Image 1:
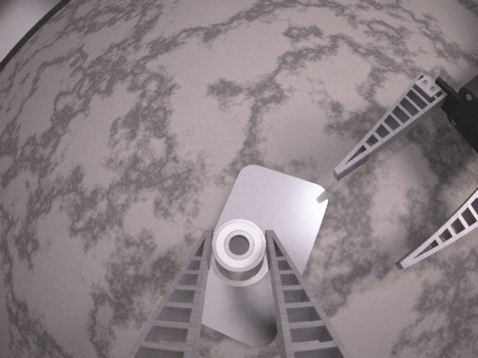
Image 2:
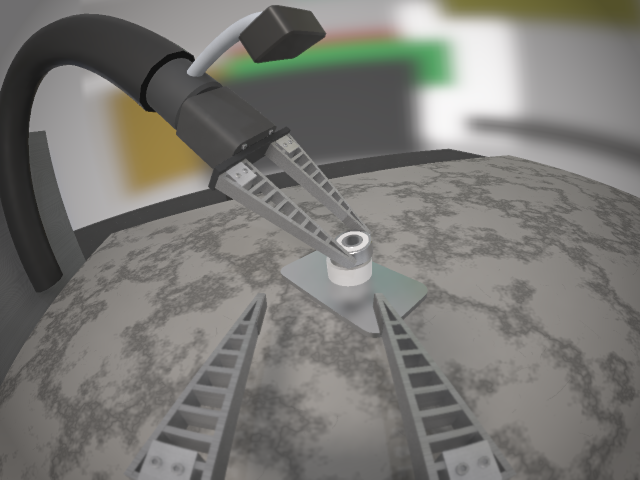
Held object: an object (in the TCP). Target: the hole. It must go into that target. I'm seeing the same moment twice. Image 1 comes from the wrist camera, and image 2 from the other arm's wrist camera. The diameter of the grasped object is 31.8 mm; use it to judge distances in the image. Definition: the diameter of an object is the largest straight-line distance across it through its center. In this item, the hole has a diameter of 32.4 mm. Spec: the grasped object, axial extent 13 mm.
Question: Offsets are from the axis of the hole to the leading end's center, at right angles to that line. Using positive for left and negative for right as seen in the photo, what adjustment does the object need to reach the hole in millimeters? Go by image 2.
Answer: +5 mm

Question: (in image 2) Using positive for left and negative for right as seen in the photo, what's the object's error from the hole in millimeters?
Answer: -5 mm

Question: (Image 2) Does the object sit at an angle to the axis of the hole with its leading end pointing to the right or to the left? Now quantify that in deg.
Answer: Right, 4°

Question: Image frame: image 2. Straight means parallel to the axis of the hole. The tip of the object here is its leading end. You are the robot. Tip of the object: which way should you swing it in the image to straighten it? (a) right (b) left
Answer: b

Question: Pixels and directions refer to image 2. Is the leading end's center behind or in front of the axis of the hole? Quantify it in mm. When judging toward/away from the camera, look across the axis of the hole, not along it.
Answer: In front, 3 mm

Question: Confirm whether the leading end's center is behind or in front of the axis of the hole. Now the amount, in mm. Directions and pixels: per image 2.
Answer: In front, 3 mm

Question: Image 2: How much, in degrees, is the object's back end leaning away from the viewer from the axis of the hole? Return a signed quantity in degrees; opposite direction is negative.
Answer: -9
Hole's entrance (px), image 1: [238, 256]
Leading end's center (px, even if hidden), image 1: [239, 246]
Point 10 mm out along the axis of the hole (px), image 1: [236, 255]
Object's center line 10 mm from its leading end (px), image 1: [239, 245]
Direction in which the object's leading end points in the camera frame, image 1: [0.00, 0.35, 0.94]
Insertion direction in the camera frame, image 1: [0.18, 0.34, 0.92]
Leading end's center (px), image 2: [354, 252]
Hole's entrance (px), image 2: [348, 257]
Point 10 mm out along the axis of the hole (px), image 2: [348, 247]
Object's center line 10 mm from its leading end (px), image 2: [352, 243]
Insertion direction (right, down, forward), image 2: [0.12, 0.89, 0.44]
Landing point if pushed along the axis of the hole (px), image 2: [354, 259]
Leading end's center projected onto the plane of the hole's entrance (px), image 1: [240, 247]

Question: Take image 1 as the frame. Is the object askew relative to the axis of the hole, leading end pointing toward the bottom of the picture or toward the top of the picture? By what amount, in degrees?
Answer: 0°
